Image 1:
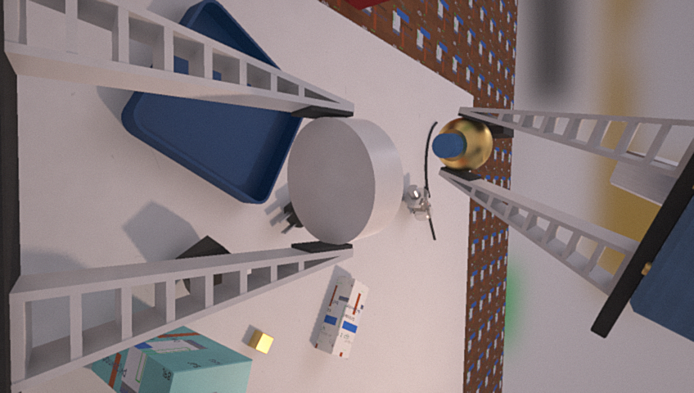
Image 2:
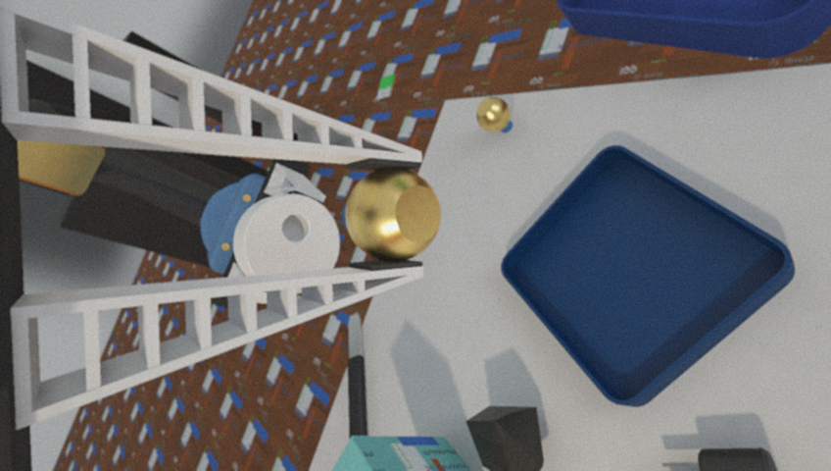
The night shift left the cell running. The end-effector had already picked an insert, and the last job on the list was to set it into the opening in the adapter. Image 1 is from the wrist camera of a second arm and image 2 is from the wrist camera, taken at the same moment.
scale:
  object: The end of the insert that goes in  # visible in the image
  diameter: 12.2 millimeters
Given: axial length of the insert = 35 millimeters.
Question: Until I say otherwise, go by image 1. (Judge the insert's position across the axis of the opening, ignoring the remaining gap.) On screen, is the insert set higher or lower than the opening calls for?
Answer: higher

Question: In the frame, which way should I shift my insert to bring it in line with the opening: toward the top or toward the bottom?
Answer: bottom

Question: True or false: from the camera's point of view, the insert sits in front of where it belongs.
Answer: True

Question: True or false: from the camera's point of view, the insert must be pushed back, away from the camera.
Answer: True

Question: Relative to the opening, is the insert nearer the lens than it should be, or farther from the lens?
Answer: Nearer
